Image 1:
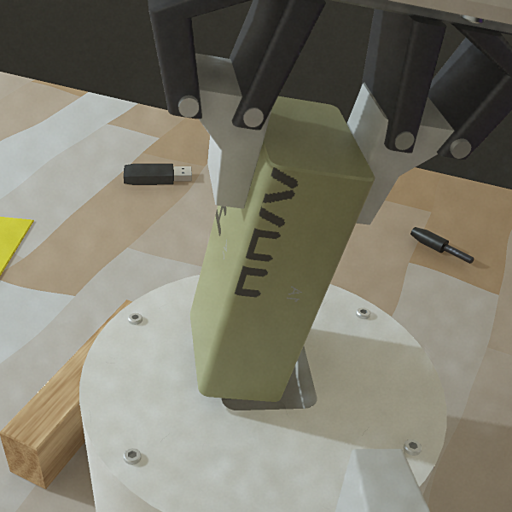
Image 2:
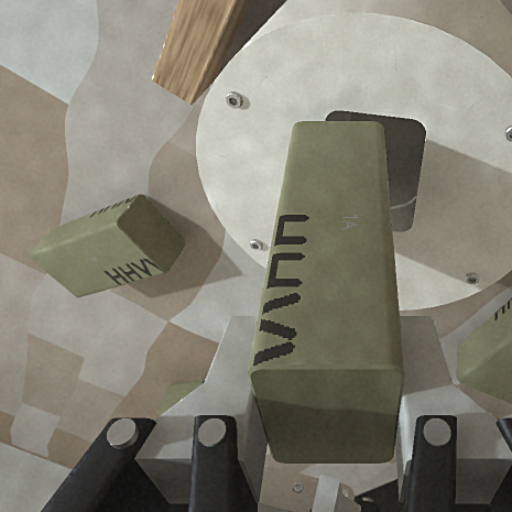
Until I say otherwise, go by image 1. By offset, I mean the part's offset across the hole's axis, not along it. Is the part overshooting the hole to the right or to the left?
left

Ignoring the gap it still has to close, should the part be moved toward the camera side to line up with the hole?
No

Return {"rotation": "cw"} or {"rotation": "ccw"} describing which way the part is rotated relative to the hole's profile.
{"rotation": "ccw"}

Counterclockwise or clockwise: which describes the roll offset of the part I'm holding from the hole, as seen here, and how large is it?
Counterclockwise, 1.7°.

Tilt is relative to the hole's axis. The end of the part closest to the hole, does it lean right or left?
It leans left.
